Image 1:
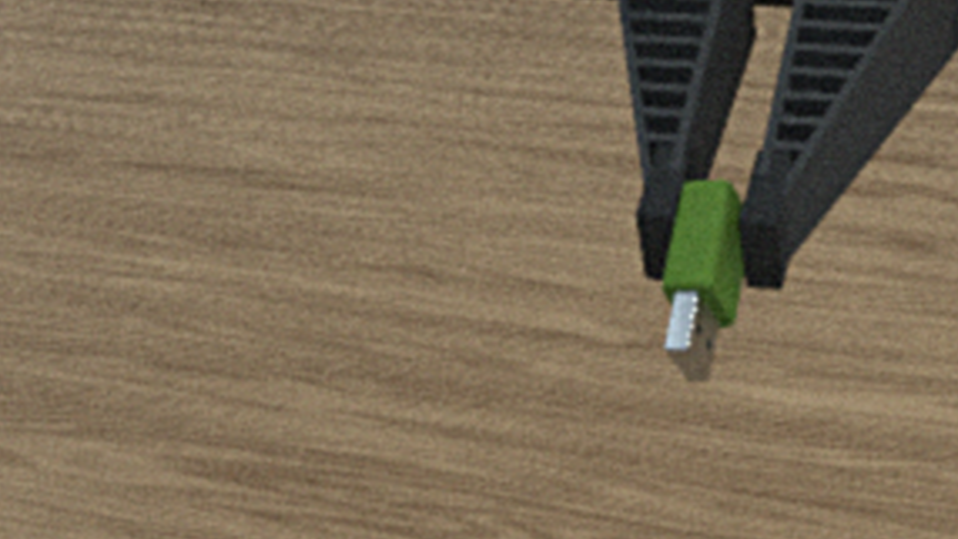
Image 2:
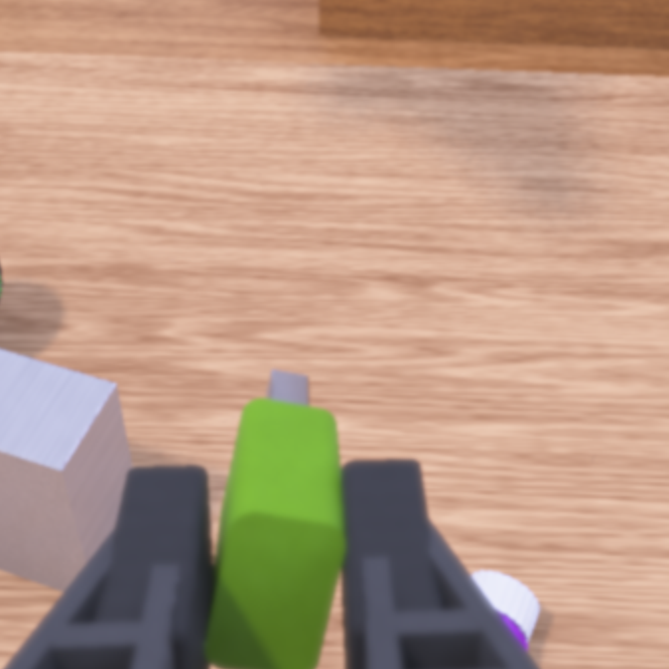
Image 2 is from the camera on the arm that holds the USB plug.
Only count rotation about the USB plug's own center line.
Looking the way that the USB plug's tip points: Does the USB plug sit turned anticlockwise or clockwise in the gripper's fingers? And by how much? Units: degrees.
clockwise, 12.5°

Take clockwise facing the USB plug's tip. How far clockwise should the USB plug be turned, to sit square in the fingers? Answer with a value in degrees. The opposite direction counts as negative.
12.5

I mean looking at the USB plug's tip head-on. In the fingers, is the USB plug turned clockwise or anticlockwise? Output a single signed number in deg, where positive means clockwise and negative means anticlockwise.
-12.5

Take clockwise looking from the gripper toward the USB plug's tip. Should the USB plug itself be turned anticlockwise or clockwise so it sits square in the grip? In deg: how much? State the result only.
anticlockwise, 12.5°
